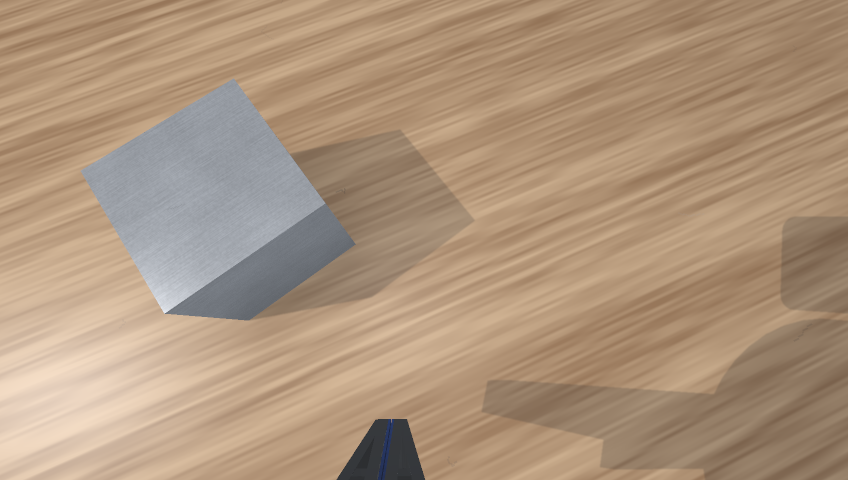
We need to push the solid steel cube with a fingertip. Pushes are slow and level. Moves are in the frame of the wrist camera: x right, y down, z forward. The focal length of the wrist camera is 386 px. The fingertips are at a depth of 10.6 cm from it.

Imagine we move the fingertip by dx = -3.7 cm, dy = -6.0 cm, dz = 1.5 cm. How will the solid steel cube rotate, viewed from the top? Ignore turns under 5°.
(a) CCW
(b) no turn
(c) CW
a

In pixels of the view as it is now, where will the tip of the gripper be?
(276, 222)

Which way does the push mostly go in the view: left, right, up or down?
up

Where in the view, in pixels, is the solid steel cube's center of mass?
(242, 214)

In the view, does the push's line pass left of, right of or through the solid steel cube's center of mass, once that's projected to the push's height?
Right of it

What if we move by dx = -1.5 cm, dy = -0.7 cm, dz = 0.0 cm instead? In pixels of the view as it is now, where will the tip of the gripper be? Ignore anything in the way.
(337, 412)

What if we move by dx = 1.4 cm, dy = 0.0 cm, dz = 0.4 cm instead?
(442, 431)
